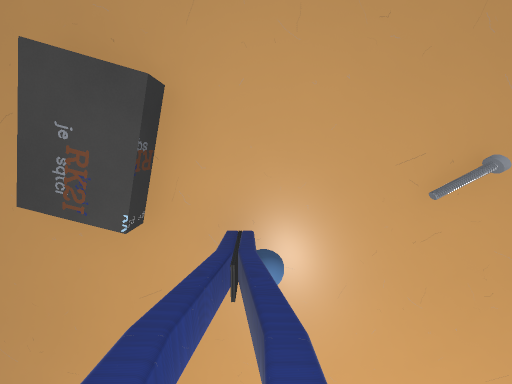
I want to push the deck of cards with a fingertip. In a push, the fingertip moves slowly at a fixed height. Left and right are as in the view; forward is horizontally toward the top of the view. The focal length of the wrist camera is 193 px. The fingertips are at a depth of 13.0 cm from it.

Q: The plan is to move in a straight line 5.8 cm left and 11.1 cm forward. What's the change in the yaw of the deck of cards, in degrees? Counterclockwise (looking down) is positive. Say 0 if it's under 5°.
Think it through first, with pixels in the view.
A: The push goes from [240, 244] to [133, 60].
In the view, it goes mostly up.
The center of mass is at [91, 145].
The push's line passes right of the center of mass.
Pushing up, right of the center of mass, turns it counterclockwise.
Answer: 22

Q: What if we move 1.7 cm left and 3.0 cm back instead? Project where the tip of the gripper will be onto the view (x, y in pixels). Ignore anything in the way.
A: [216, 283]

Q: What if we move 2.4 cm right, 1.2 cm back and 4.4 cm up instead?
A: [283, 312]

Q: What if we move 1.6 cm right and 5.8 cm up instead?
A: [269, 316]
